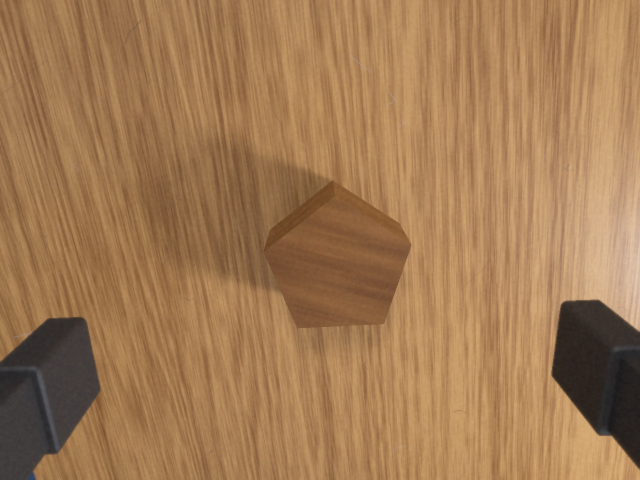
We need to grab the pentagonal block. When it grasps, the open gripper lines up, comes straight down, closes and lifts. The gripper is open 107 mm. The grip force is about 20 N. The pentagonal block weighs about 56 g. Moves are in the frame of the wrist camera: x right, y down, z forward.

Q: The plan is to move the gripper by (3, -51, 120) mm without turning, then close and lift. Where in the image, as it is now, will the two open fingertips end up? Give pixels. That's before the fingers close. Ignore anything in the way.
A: (215, 189) and (440, 182)

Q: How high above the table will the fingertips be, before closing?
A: 6 mm

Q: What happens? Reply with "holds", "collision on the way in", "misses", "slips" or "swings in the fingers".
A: slips

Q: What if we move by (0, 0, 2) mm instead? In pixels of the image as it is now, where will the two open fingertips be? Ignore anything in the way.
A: (97, 353) and (551, 338)

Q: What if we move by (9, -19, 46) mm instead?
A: (186, 264) and (513, 253)

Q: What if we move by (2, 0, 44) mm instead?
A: (162, 323) and (495, 312)
